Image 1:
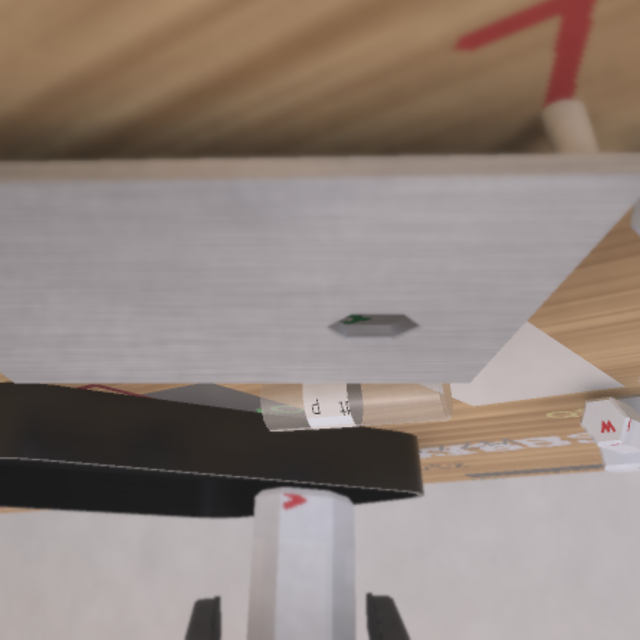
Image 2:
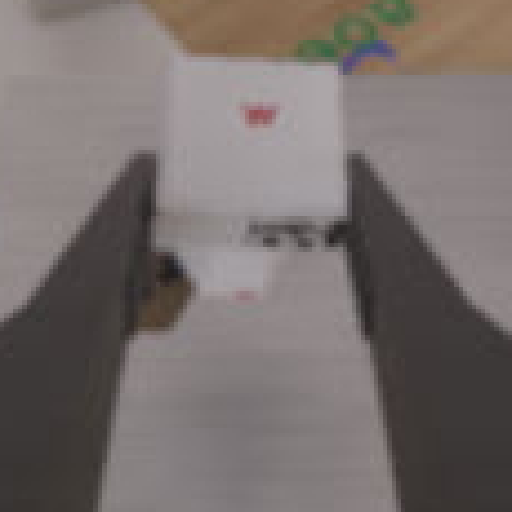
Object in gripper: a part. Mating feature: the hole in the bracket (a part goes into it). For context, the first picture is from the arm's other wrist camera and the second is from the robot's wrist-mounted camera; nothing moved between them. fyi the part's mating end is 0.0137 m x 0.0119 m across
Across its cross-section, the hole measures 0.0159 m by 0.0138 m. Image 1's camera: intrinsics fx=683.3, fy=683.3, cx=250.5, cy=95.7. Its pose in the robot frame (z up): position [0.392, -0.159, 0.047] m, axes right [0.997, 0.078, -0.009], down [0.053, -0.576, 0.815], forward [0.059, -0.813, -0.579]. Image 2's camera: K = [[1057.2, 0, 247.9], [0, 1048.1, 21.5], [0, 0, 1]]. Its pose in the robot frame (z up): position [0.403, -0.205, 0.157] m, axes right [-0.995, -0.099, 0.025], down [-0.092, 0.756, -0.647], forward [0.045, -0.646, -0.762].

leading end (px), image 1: (304, 494)
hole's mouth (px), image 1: (373, 327)
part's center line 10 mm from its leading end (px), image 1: (302, 581)
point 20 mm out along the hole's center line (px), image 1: (385, 459)
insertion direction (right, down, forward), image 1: [0.01, -0.82, 0.58]
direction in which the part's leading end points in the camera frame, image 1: [0.08, -0.80, 0.59]
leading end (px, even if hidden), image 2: (231, 255)
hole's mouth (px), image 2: (142, 287)
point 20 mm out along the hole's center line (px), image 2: (135, 220)
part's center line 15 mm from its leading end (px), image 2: (241, 195)
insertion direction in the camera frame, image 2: [-0.03, 0.65, 0.76]
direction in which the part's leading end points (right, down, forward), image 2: [-0.09, 0.63, 0.77]
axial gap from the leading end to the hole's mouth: 25 mm
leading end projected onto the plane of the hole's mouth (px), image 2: (228, 339)
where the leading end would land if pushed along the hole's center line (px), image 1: (299, 312)
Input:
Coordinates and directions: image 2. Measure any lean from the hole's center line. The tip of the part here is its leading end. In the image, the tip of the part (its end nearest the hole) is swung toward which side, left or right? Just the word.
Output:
left
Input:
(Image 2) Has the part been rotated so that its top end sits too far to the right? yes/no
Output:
yes
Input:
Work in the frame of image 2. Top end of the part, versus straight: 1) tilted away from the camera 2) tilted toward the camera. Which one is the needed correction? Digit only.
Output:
1
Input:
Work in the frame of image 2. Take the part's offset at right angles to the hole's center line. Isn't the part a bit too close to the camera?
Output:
Yes
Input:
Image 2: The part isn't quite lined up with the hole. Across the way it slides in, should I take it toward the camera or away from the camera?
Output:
away
